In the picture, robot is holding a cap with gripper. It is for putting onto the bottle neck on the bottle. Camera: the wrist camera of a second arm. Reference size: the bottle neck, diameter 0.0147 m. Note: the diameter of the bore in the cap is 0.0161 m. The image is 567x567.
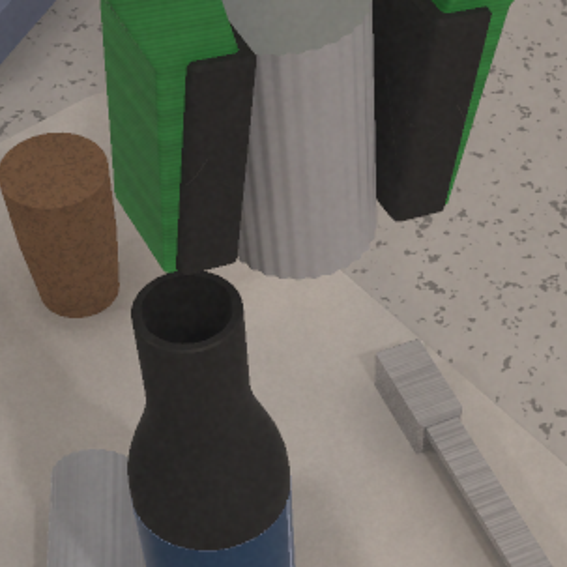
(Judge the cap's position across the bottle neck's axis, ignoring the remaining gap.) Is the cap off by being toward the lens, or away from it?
Away from the lens, 8.7 mm.
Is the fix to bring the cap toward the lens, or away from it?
Toward the lens, 8.7 mm.
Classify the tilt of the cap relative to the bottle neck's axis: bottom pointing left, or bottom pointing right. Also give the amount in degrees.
right, 2°
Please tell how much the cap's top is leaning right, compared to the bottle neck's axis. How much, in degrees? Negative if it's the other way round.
-2
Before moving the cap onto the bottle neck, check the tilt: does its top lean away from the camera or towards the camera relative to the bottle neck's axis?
away
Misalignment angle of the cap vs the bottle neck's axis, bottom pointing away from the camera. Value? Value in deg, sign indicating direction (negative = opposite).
-3
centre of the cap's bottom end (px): (301, 228)
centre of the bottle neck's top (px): (187, 309)
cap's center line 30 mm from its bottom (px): (284, 13)
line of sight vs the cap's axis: 51°
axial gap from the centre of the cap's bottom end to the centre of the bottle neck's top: 4.2 mm
